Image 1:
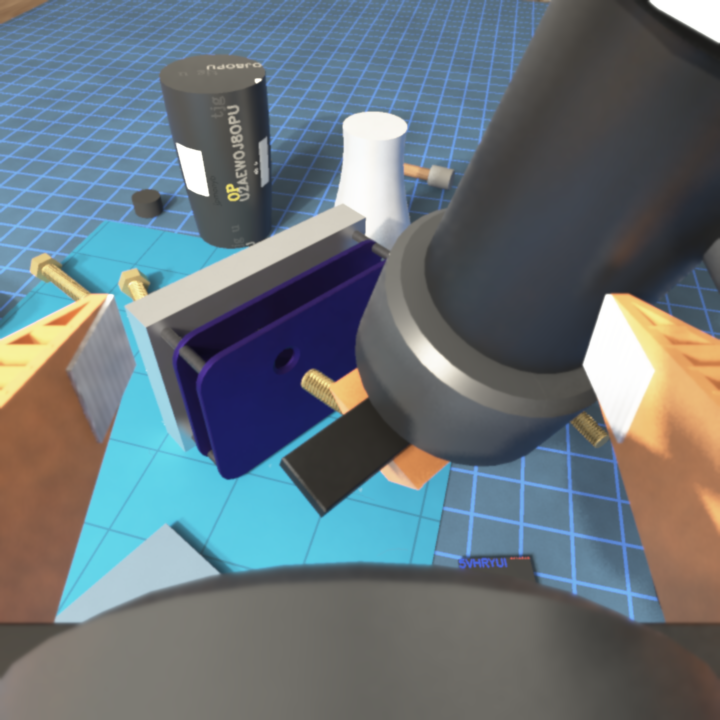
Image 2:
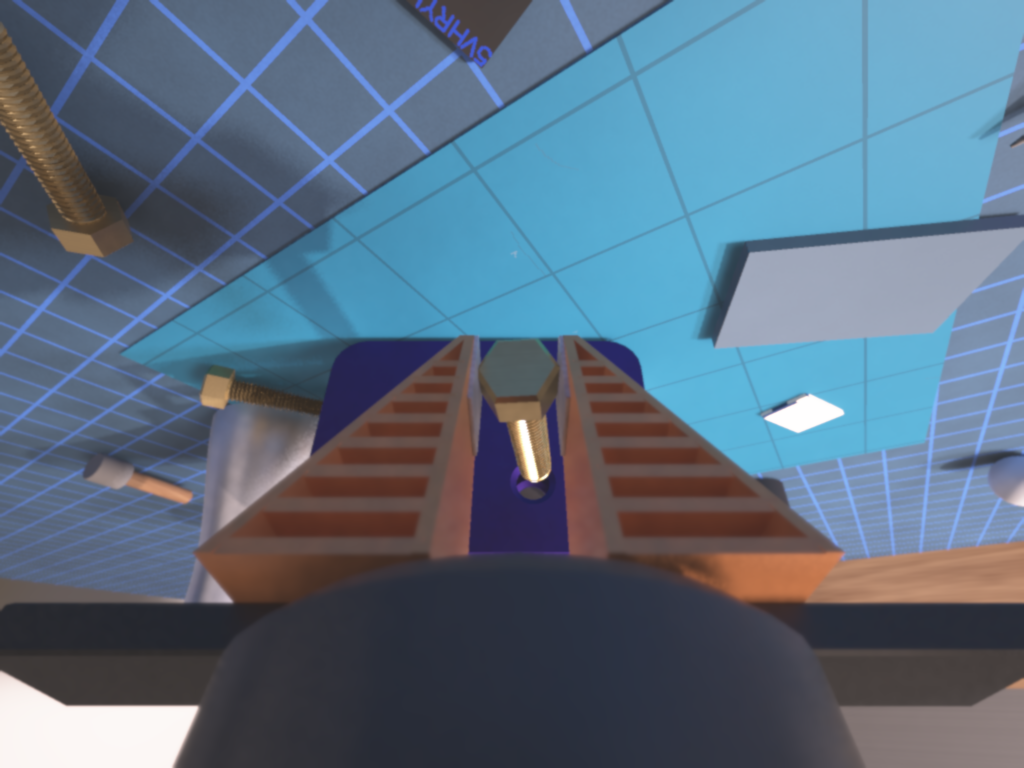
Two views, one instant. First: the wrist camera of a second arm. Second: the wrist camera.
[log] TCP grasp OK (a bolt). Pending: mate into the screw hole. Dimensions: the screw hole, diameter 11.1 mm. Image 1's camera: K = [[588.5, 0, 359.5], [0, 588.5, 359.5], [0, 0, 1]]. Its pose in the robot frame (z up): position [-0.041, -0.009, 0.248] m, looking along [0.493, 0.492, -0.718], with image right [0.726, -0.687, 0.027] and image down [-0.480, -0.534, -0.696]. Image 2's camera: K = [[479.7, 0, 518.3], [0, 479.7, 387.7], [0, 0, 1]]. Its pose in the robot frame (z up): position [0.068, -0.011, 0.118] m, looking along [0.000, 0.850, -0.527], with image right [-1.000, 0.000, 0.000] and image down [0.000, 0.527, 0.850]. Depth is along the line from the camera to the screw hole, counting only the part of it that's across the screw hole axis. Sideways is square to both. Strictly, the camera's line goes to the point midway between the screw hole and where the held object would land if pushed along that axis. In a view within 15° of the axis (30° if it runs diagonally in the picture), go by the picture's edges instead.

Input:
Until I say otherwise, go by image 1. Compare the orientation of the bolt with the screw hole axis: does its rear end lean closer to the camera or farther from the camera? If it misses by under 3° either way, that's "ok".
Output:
ok

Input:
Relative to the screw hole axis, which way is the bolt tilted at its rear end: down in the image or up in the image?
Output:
up

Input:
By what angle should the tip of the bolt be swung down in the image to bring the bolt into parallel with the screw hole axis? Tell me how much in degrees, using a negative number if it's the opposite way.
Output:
-5

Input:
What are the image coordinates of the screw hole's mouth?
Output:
[286, 360]

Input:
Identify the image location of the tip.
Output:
[309, 378]

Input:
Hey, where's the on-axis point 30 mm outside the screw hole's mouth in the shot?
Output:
[332, 399]

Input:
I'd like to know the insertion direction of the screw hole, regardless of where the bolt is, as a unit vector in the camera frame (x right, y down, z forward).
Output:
[-0.69, -0.53, 0.49]

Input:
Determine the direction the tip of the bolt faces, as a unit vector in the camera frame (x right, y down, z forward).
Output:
[-0.76, -0.47, 0.45]

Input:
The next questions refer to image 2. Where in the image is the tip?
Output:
[534, 466]

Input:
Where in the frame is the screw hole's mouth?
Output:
[533, 481]

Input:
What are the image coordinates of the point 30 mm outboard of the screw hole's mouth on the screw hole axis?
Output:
[535, 443]

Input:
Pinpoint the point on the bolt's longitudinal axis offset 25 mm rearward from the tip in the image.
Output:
[528, 430]

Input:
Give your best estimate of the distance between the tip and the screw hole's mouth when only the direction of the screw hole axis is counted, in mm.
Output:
15.6

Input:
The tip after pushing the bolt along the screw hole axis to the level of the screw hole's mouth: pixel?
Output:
[533, 484]

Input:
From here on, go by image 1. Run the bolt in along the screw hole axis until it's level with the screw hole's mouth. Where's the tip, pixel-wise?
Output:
[286, 358]
